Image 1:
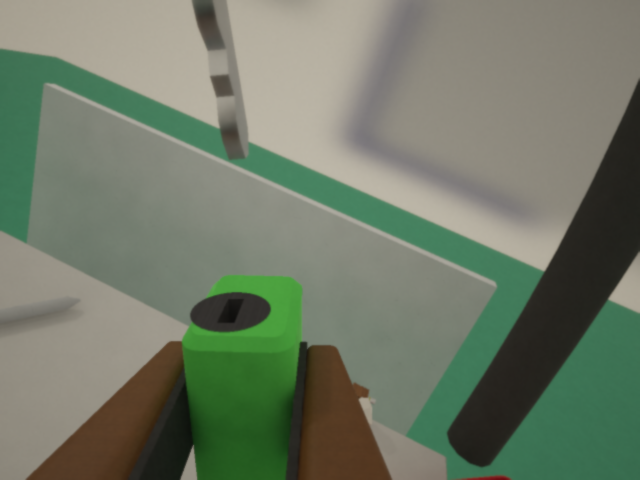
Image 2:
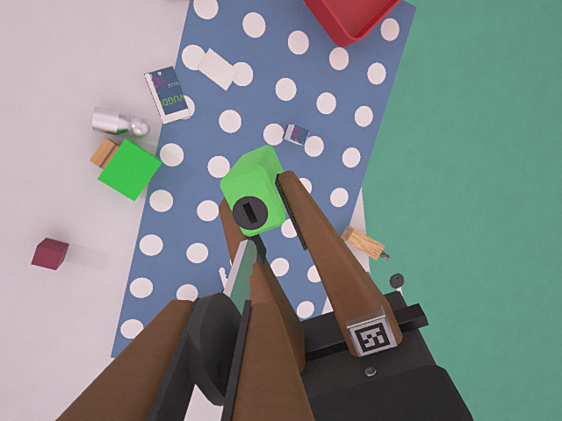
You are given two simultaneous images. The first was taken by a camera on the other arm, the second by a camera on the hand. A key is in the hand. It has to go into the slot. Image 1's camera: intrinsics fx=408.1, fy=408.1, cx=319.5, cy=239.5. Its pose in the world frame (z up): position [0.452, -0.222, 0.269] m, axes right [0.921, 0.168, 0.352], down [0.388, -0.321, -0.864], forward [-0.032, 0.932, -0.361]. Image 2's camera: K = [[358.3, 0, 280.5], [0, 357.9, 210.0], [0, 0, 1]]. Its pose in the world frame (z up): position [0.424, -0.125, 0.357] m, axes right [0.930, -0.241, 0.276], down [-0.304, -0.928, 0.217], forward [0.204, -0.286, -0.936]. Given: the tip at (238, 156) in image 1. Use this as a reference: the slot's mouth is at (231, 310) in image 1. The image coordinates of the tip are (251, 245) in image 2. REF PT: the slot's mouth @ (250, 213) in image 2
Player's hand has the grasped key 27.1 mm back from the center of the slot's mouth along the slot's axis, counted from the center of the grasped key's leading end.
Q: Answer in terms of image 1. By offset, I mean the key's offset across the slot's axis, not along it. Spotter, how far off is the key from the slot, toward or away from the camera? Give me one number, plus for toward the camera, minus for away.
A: +3.2 mm
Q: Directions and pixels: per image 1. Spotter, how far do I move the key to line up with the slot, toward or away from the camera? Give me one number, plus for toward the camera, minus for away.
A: -3.2 mm
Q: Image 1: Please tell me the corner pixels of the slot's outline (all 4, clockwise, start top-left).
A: (228, 298), (244, 299), (234, 323), (216, 322)
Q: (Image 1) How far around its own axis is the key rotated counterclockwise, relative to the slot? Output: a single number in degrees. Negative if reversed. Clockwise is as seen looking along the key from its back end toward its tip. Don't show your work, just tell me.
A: 0
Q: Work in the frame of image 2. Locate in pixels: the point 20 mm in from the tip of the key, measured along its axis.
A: (238, 288)
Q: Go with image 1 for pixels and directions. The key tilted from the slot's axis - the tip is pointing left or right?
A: right
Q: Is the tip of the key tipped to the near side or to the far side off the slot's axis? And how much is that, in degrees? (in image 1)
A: 6 degrees to the far side
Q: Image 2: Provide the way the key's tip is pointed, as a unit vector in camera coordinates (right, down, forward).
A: [0.09, -0.47, 0.88]
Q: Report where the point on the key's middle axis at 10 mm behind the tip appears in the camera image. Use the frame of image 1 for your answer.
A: (225, 84)
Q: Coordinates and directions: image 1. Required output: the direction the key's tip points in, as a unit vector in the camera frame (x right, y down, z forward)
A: [0.09, 0.88, 0.47]
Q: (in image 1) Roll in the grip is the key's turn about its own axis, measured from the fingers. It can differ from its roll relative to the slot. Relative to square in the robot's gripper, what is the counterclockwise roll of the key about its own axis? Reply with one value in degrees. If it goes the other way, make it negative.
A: +24
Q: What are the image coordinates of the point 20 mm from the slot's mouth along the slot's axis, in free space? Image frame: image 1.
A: (224, 199)
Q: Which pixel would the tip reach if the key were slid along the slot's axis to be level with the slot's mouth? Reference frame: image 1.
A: (246, 318)
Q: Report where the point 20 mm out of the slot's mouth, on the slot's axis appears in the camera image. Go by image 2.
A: (242, 233)
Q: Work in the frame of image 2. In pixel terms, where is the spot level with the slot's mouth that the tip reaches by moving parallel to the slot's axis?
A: (260, 216)
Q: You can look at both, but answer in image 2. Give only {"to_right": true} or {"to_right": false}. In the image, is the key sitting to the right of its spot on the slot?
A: {"to_right": true}
